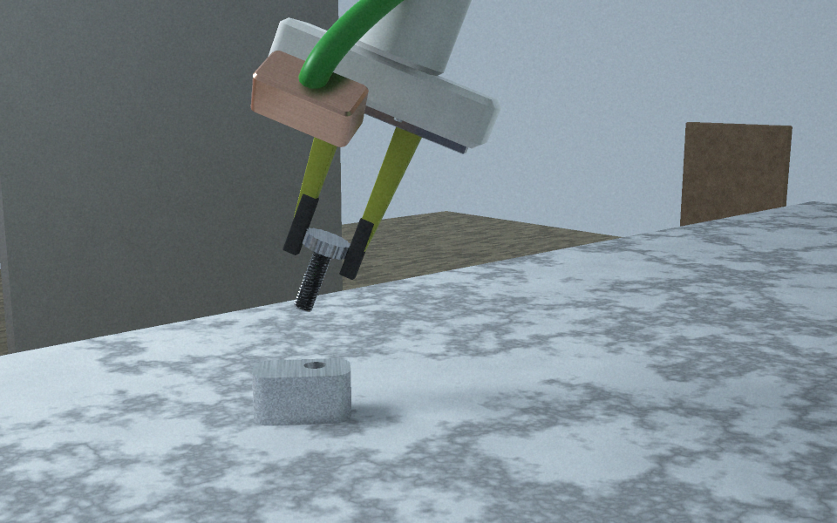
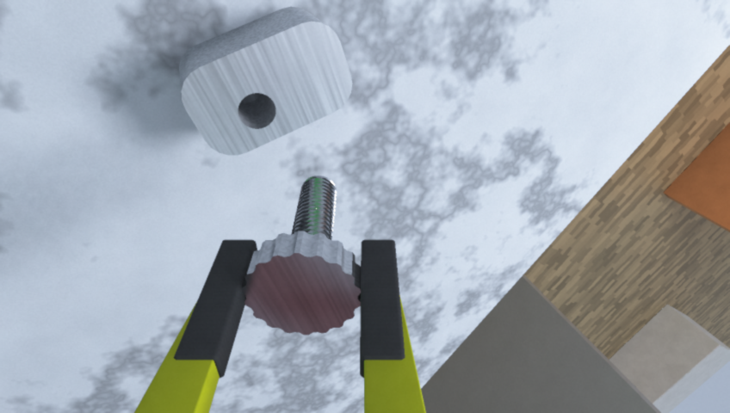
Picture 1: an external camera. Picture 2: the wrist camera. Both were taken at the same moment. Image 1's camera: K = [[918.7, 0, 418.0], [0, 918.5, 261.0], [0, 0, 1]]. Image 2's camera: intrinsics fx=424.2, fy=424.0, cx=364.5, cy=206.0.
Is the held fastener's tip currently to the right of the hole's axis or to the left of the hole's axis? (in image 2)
right
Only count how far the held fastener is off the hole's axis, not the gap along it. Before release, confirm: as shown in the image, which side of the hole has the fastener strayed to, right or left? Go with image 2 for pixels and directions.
Right
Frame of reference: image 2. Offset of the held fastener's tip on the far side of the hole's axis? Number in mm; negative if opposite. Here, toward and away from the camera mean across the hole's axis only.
21.1
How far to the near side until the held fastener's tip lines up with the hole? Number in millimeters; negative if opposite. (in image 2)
21.1
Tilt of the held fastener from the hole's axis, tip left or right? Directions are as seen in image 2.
right
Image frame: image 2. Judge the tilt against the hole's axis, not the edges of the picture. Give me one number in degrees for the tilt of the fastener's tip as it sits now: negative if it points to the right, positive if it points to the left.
-20°
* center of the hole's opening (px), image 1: (315, 365)
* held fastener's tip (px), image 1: (302, 308)
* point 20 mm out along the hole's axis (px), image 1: (314, 332)
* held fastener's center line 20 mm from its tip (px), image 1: (313, 278)
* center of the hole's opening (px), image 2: (257, 111)
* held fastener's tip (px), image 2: (319, 189)
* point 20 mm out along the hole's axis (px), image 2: (267, 133)
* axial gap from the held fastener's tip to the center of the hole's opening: 30.0 mm
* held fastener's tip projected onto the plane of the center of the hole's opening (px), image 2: (297, 150)
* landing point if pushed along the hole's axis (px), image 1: (303, 355)
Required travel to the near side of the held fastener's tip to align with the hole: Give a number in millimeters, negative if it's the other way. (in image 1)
21.0
